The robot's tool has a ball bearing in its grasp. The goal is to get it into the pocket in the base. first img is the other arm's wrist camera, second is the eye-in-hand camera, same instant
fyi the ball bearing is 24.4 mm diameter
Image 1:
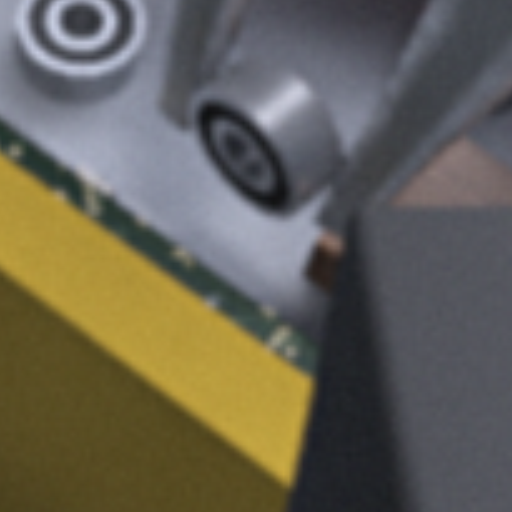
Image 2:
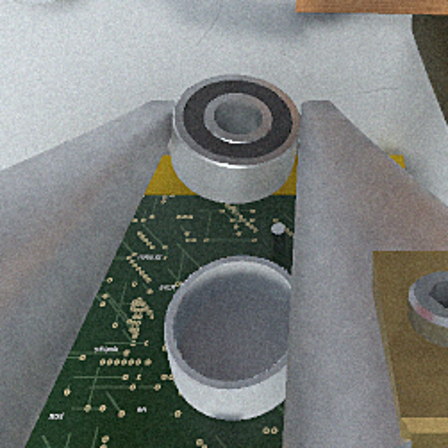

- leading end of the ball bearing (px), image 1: (242, 156)
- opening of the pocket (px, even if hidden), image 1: (127, 246)
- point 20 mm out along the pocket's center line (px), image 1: (213, 151)
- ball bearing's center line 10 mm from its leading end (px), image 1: (288, 119)
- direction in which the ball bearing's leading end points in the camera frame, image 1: [-0.76, 0.59, -0.26]
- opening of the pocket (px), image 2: (236, 316)
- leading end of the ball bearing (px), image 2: (233, 152)
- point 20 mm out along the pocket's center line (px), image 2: (229, 255)
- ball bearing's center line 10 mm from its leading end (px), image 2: (238, 116)
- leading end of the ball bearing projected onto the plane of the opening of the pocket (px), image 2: (242, 251)
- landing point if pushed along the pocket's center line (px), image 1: (118, 293)
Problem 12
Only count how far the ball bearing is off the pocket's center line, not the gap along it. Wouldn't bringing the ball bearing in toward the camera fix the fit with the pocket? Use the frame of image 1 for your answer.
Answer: Yes
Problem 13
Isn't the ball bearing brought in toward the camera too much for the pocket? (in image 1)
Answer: No
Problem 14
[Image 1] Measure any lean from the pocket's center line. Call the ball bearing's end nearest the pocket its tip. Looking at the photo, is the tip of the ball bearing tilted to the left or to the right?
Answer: To the left.
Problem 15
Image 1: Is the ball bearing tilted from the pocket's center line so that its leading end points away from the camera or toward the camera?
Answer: away
